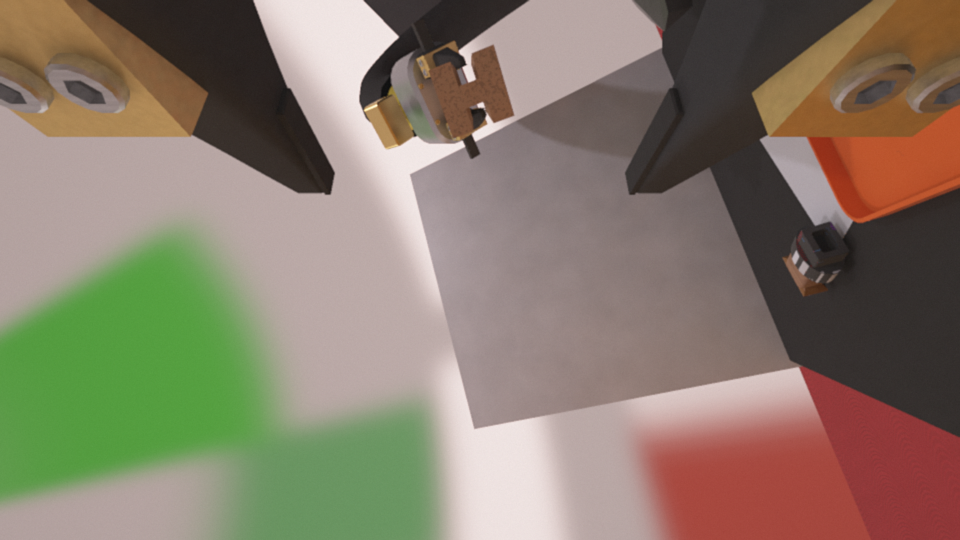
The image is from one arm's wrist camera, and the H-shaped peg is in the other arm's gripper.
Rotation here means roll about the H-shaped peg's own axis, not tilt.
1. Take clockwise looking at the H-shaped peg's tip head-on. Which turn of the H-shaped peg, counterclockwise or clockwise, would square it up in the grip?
Counterclockwise
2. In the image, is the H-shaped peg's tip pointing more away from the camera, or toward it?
Toward
